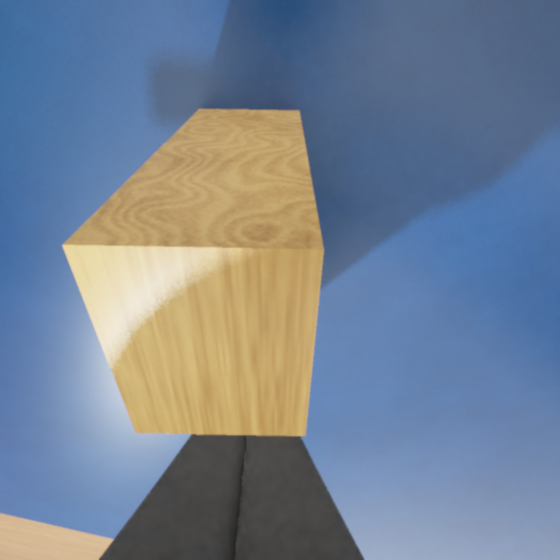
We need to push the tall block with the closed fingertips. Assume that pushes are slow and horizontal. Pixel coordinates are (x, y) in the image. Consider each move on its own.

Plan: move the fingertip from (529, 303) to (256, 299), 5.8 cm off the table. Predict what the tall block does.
It starts to tip over.

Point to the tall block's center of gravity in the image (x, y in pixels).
(238, 230)

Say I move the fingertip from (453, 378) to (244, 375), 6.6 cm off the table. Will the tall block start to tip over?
Yes.
